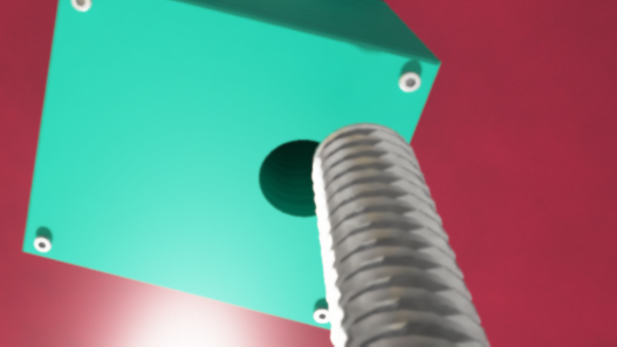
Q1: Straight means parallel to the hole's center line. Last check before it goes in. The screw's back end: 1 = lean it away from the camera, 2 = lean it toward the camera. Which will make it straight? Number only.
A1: 2

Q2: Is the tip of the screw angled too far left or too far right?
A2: Too far right

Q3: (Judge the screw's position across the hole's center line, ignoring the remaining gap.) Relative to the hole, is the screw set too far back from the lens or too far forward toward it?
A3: Too far forward toward the lens, 11.0 mm.

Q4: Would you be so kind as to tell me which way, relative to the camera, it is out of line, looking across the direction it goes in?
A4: Toward the camera

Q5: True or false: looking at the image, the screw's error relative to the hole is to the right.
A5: True

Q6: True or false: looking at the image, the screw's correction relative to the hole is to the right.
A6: False
